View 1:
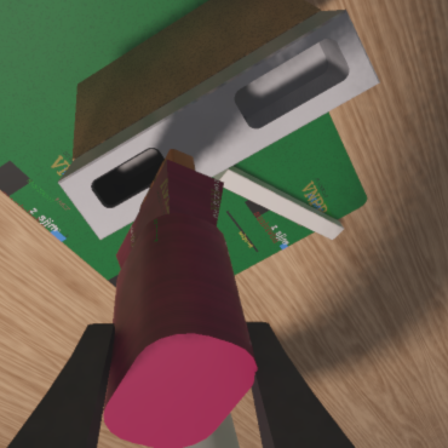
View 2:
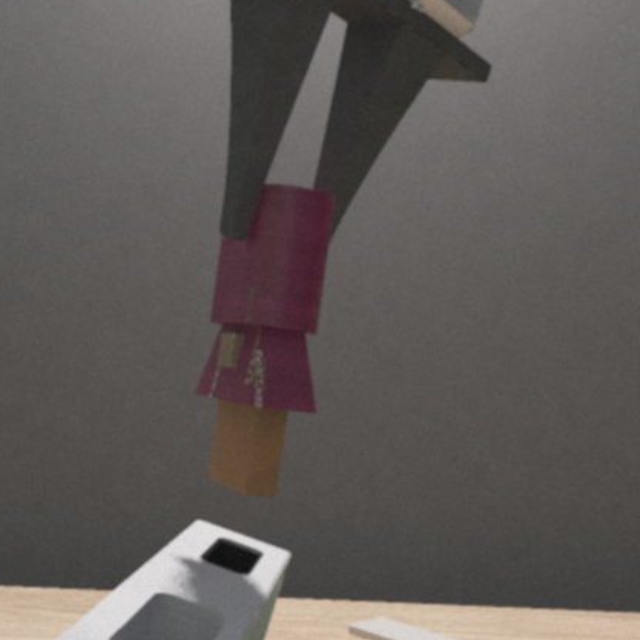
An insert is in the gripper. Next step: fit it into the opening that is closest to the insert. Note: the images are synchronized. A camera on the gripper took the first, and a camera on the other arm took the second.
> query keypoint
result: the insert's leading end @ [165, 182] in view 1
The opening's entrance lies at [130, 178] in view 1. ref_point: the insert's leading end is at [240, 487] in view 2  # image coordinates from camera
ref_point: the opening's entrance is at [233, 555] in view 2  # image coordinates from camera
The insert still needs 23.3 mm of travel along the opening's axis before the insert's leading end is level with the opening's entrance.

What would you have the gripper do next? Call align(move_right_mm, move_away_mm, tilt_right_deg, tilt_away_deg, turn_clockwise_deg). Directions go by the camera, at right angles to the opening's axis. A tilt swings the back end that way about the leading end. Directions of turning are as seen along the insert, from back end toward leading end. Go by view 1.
align(-13.9, 10.1, -4, -9, 33)
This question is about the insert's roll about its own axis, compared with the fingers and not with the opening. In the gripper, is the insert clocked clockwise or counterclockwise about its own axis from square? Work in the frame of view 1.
Clockwise
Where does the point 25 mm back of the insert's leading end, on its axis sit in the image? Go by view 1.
[168, 222]
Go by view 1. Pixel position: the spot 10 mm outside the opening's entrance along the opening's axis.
[127, 187]
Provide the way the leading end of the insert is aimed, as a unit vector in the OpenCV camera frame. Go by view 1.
[-0.05, -0.45, 0.89]
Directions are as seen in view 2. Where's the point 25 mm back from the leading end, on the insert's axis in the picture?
[252, 398]
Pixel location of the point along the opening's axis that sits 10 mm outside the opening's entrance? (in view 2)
[242, 523]
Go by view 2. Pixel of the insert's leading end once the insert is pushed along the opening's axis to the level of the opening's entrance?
[216, 566]
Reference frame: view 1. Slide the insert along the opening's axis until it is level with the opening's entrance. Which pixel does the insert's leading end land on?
[166, 162]
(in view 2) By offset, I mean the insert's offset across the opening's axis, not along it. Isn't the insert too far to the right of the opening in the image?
No
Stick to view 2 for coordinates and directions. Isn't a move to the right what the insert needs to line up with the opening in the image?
Yes
